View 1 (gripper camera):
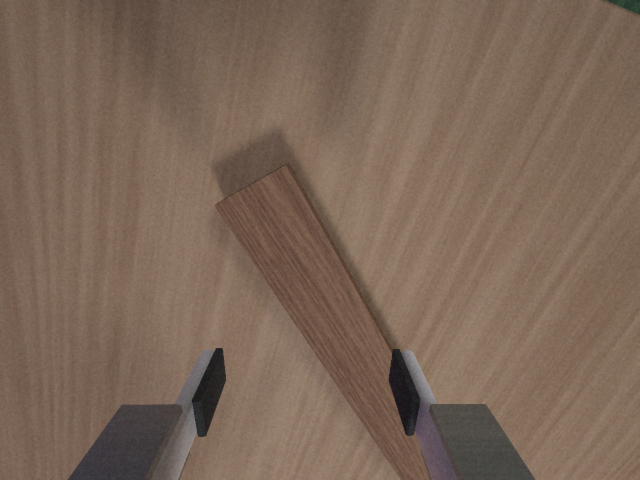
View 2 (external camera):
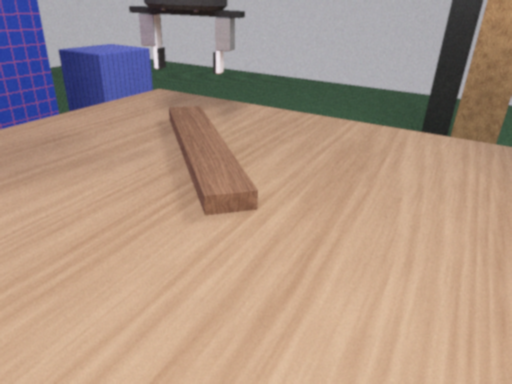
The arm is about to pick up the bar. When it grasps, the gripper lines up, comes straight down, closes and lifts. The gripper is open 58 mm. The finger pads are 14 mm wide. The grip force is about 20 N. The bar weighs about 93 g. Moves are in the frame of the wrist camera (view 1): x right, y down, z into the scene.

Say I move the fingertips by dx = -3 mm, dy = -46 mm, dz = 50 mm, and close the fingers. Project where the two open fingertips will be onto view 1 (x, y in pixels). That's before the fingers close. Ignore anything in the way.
[251, 235] and [361, 237]

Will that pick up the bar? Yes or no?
No

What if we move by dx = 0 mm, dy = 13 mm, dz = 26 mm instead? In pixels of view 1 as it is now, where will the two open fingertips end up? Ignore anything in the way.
[244, 368] and [375, 368]
